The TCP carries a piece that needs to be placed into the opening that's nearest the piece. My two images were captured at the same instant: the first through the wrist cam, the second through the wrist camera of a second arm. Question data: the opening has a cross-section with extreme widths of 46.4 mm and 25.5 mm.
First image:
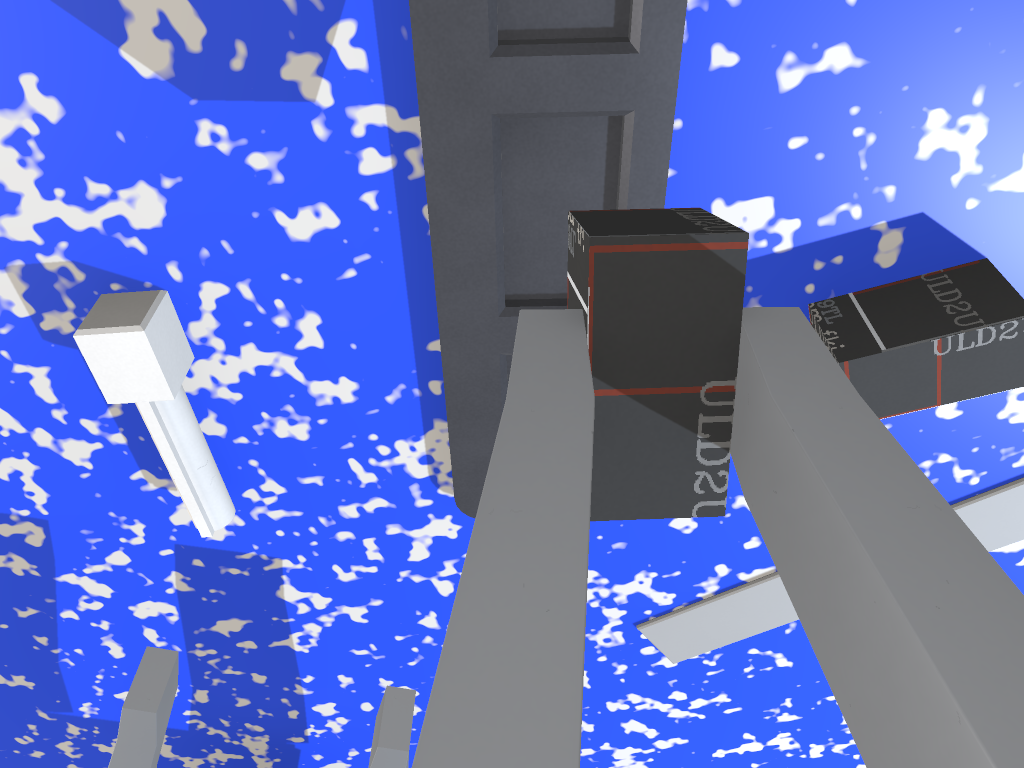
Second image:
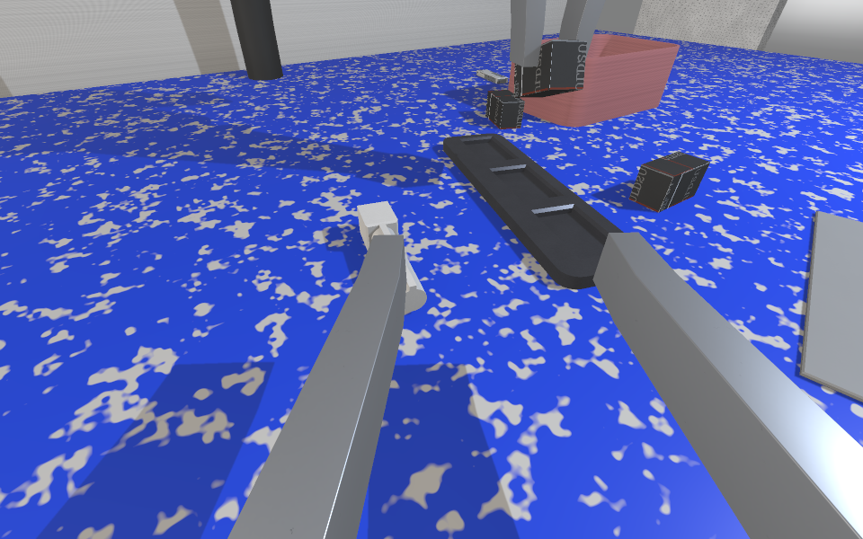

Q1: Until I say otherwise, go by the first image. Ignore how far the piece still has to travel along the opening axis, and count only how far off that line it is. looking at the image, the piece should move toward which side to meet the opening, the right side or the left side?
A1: the left side

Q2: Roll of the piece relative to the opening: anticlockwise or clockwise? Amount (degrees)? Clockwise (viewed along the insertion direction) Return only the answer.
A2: 1 deg clockwise

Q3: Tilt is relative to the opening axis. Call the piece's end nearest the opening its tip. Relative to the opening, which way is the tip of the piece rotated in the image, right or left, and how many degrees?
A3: Left, 6 degrees

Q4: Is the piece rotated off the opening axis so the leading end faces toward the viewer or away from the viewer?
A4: away

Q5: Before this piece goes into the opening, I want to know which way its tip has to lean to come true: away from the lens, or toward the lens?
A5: Toward the lens

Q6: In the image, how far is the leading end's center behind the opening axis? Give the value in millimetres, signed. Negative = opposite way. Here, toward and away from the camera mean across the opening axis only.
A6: -5.2
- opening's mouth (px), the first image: (560, 222)
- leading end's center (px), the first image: (629, 336)
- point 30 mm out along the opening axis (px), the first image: (569, 297)
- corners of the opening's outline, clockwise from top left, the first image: (500, 121), (625, 118), (611, 308), (505, 311)
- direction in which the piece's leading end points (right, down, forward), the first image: [-0.04, -0.34, 0.94]
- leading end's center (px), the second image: (545, 93)
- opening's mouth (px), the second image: (524, 181)
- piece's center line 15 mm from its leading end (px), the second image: (547, 65)
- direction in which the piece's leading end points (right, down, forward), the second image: [0.04, 0.95, 0.32]
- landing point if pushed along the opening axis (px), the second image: (530, 175)
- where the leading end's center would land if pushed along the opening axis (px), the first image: (600, 193)
